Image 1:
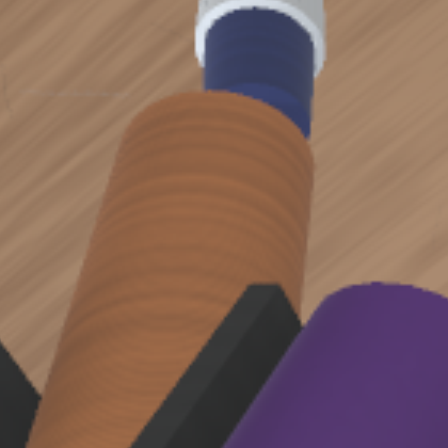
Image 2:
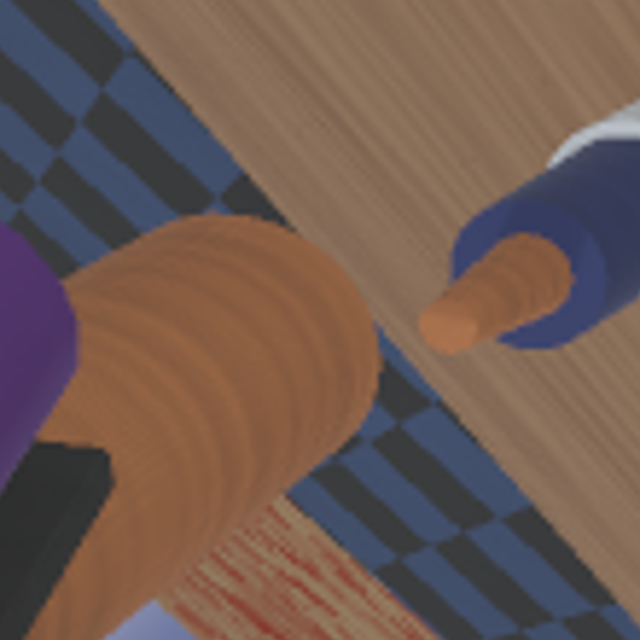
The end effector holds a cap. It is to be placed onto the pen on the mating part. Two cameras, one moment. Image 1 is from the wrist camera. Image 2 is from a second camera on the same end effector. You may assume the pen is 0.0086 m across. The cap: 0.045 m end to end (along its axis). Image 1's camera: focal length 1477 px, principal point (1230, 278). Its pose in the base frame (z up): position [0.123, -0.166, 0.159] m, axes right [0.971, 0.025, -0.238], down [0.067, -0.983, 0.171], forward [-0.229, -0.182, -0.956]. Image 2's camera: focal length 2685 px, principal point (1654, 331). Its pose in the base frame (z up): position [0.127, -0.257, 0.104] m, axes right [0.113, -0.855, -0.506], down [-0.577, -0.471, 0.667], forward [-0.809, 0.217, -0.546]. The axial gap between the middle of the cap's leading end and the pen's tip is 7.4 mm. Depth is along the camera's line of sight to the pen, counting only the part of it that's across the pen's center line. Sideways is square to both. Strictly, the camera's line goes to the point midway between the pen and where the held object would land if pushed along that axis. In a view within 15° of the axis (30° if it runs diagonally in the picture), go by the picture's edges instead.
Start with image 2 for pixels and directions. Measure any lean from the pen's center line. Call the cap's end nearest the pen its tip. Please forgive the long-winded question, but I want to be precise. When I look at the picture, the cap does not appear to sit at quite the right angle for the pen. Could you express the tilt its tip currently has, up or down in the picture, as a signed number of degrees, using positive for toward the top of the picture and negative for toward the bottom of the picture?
+3°
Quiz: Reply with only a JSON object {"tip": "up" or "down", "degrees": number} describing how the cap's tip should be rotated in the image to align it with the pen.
{"tip": "down", "degrees": 3}
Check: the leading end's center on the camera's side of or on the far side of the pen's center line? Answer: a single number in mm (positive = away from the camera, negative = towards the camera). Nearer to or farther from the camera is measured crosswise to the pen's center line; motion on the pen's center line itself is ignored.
+4
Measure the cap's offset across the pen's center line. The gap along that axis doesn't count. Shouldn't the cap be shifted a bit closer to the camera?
Yes
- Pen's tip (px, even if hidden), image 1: (254, 182)
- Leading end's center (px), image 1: (219, 161)
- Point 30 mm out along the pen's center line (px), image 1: (243, 401)
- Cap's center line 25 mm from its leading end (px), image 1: (180, 359)
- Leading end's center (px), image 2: (242, 343)
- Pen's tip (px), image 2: (447, 326)
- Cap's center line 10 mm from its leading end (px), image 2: (128, 420)
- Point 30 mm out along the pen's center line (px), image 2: (117, 536)
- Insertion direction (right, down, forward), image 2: [-0.04, -0.25, 0.97]
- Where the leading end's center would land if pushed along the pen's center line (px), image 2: (316, 303)
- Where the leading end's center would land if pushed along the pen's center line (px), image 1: (223, 117)
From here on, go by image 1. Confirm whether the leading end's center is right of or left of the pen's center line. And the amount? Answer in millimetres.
Left, 2 mm
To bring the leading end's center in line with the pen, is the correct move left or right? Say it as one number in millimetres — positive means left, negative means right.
-2
